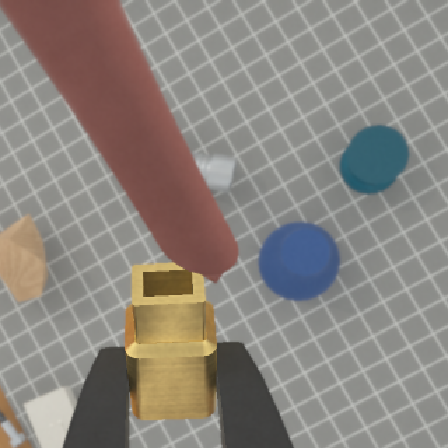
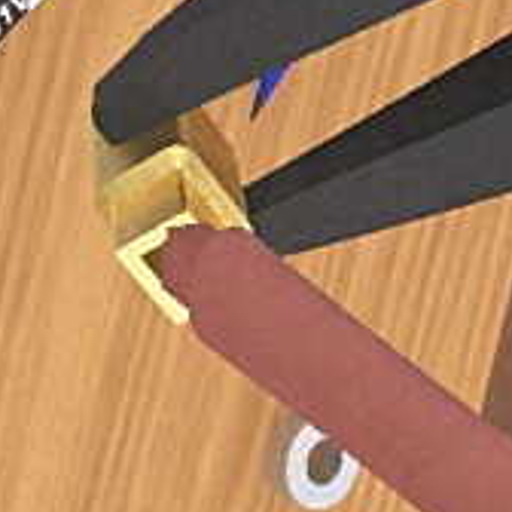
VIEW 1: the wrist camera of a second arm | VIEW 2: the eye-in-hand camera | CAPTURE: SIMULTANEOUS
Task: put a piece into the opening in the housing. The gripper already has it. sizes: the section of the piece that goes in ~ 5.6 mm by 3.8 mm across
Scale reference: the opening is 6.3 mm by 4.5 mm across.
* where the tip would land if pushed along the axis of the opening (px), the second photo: (176, 214)
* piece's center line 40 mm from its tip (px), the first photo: (98, 71)
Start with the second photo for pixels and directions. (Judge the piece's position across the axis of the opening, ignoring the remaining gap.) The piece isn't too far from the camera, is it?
No, it isn't.
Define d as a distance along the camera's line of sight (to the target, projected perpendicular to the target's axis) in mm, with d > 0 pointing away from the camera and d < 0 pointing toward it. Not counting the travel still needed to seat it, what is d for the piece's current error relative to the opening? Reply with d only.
-5
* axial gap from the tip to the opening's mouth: 6 mm
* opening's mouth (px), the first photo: (167, 283)
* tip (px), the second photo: (182, 253)
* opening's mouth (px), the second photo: (182, 269)
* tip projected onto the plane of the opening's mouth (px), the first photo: (206, 296)
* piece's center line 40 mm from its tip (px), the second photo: (494, 499)
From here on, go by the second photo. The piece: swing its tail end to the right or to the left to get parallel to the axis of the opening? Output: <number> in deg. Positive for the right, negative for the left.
-28
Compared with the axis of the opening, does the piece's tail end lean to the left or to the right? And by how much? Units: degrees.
right, 28°
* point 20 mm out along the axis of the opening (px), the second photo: (204, 407)
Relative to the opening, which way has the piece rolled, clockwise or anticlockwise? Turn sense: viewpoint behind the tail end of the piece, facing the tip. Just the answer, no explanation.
clockwise
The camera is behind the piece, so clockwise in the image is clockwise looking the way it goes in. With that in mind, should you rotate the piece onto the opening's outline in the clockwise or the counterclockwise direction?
Rotate it in the counterclockwise direction.
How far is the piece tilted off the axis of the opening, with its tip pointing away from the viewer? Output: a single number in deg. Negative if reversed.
-1
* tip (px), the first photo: (206, 260)
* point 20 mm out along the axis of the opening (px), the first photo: (161, 153)
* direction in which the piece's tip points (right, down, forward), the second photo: [-0.68, -0.51, 0.52]
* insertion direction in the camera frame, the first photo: [0.11, 0.66, 0.74]
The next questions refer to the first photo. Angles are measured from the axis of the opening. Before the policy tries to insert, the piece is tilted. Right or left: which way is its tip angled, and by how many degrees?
Right, 12 degrees
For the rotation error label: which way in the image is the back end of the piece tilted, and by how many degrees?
Left, 12°
